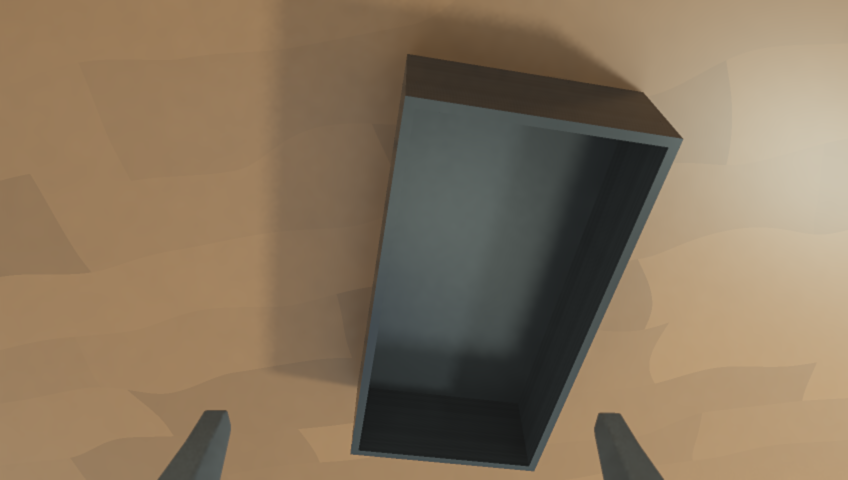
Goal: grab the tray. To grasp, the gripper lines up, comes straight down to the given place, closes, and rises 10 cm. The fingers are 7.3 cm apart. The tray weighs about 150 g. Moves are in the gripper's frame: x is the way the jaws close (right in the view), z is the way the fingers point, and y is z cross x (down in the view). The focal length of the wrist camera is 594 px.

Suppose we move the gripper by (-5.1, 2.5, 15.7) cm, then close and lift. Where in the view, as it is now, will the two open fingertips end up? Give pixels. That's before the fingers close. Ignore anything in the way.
(214, 161) and (382, 164)

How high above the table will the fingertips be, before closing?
1.0 cm

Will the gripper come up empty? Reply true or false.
true
